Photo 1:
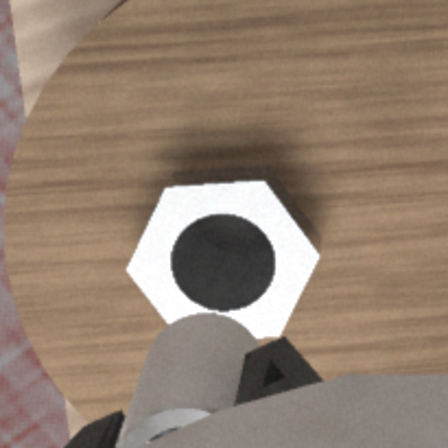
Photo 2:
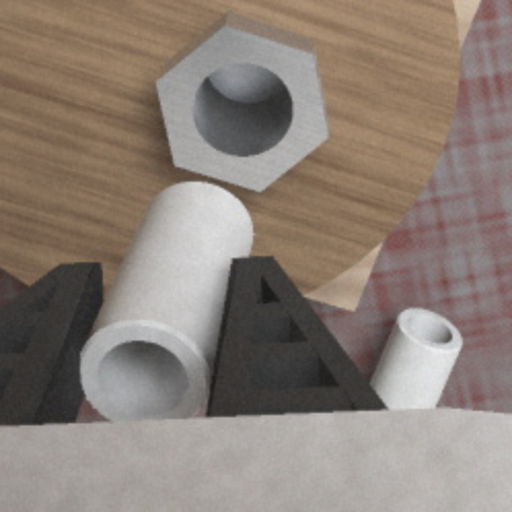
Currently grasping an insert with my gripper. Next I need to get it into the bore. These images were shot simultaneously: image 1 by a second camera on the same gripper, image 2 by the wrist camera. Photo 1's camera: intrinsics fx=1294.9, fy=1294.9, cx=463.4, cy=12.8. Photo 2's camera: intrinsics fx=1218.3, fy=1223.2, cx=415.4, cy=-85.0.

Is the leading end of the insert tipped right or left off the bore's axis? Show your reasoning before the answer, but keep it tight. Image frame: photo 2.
Leading end at (198, 230)
20 mm back along its center line: (151, 356)
If it were straight, that would be at (176, 341)
The difference has a component of 22.6 px left
At about 11.34 px/mm, that's 22.6 / 11.34 = 2.0 mm
Its tail end leans asin(2.0 / 20) = 6° that way, so its leading end points right
Answer: Right

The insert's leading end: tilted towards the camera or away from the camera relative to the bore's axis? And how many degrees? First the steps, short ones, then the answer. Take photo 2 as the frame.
If it were straight, the insert would be seen about 29° from end-on
It's seen about 35° from end-on
Its tail end leans 35 - 29 = 6° away from the camera, so its leading end points towards the camera
Answer: Towards, 6°

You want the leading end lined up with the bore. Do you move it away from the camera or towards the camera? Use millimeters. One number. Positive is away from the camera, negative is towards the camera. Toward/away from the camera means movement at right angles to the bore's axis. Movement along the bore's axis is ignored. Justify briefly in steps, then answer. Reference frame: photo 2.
Photo 2: leading end at (198, 230), bore at (243, 110)
Photo 1: leading end at (205, 369), bore at (223, 263)
Let g be the gap along the axis, d the offset away from photo 2's camera, and s the offset to the right in photo 2
s ≈ -2.8 mm
In photo 2 it looks 12.9 mm out along the axis: 0.39 g + 0.92 d + 0.02 s = 12.9
In photo 1 it looks 10.3 mm out along the axis: 0.41 g - 0.76 d + 0.5 s = 10.3
Solving: g = 30.6 mm, d = 1.1 mm
Answer: -1.1
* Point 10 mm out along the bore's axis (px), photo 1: (211, 298)
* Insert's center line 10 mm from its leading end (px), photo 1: (196, 409)
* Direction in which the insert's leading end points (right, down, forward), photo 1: [-0.12, -0.10, 0.99]
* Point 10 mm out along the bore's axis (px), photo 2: (238, 142)
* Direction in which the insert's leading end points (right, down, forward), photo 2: [0.04, -0.31, 0.95]
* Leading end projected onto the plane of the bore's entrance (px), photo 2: (220, 115)
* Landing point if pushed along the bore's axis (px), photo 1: (242, 249)
